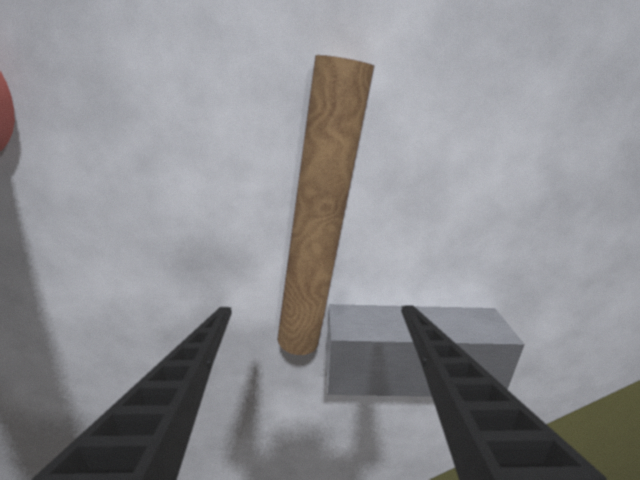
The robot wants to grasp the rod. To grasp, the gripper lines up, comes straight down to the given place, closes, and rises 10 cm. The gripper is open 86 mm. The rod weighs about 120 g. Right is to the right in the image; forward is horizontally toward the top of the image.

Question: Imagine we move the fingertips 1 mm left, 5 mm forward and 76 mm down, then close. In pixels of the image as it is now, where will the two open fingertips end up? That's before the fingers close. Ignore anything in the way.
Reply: [254, 239] and [376, 238]

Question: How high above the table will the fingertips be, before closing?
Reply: 18 mm

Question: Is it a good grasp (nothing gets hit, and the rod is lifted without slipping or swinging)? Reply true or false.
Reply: true

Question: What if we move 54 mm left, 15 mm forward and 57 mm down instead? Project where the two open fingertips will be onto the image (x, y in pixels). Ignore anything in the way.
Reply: [165, 237] and [299, 236]
